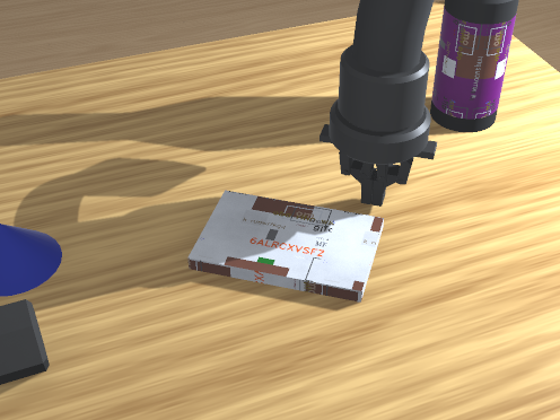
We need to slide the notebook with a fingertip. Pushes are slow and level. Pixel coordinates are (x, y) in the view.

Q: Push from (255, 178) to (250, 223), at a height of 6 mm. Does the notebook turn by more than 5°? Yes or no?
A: Yes
